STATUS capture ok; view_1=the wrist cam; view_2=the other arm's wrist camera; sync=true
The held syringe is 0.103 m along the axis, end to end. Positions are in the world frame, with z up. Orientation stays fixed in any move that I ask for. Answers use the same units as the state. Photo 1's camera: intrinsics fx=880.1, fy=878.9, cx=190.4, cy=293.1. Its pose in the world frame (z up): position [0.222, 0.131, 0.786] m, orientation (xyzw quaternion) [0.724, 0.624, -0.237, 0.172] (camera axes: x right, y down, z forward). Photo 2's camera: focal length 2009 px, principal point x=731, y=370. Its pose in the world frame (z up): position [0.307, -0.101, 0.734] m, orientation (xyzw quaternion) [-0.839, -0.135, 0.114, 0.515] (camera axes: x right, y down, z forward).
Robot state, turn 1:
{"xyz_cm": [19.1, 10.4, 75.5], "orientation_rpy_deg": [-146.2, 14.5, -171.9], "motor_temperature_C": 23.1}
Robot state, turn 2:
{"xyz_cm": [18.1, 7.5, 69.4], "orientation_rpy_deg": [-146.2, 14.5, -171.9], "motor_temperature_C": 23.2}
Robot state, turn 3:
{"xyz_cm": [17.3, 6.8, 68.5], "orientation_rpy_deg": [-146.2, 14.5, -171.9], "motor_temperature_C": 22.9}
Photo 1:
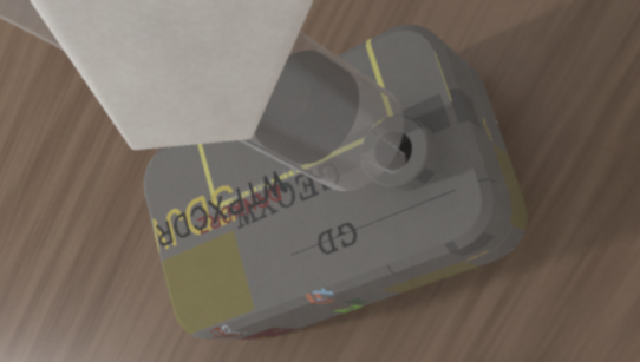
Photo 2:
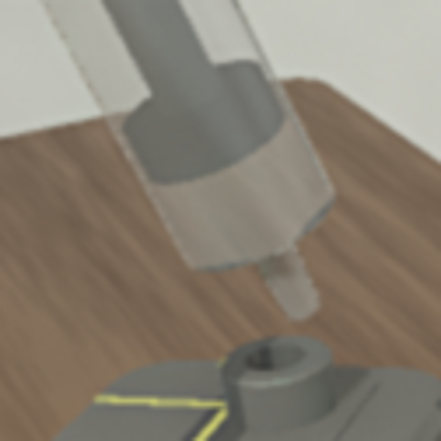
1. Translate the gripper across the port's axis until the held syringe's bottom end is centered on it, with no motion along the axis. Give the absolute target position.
[16.9, 6.6, 68.5]
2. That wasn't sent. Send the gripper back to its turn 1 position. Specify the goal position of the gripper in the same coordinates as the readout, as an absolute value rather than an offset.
[19.1, 10.4, 75.5]
